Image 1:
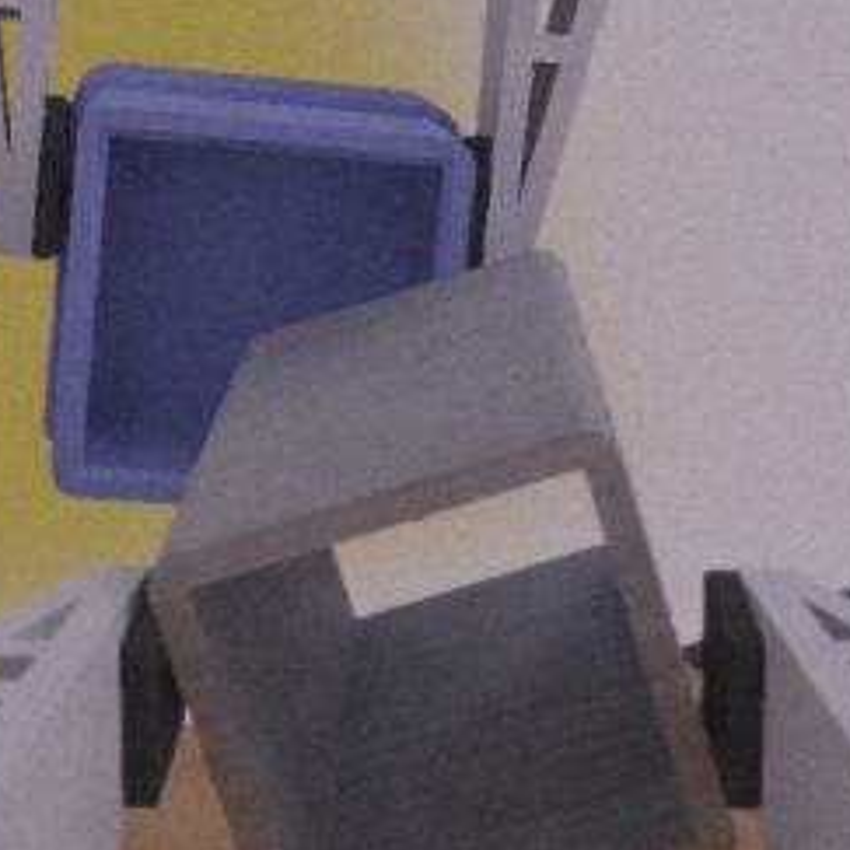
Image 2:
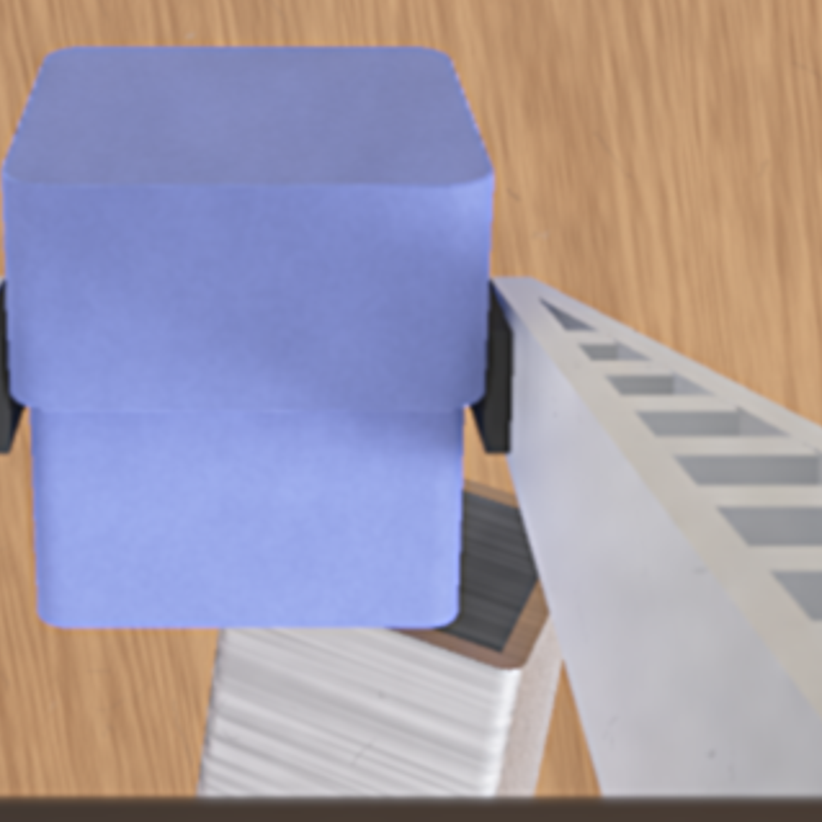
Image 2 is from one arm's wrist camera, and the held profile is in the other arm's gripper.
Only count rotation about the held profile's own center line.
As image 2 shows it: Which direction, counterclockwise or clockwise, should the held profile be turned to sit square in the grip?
Counterclockwise

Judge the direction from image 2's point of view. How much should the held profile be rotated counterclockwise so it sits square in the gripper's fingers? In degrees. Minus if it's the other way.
18

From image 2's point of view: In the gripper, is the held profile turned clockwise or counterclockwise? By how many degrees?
18° clockwise

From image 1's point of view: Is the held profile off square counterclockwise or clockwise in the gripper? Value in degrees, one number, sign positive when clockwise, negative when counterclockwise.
-18

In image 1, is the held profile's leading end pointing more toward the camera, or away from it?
Away
